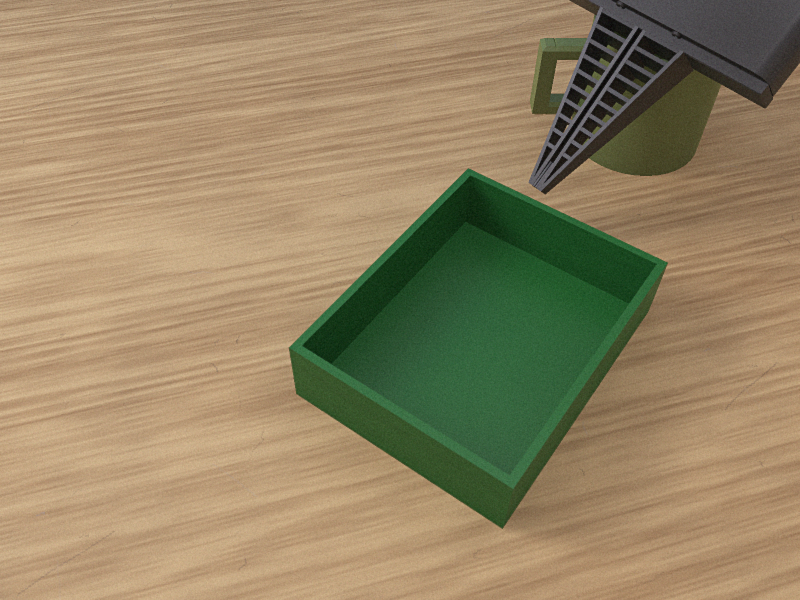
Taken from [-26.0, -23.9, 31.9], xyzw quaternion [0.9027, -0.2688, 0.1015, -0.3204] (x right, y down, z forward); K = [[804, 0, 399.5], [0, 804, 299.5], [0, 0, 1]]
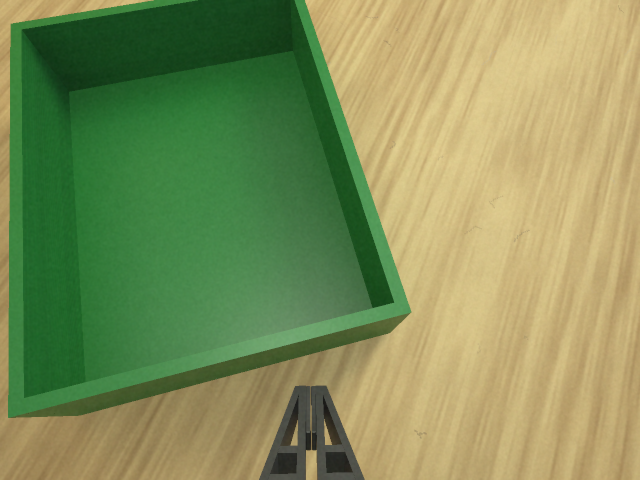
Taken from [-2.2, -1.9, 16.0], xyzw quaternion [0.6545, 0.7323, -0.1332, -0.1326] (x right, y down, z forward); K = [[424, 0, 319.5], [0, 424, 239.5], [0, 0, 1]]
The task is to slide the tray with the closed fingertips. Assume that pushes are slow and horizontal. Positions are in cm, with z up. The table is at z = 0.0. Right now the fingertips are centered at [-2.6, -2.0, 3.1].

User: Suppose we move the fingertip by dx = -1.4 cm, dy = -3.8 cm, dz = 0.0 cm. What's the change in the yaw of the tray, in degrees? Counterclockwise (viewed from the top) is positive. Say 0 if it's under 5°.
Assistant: -10

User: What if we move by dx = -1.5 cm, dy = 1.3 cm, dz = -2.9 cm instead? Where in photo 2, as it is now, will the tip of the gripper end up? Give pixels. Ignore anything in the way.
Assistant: [350, 358]

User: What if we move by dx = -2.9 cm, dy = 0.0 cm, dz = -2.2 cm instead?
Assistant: [320, 312]

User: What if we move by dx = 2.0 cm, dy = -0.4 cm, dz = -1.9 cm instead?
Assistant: [289, 462]
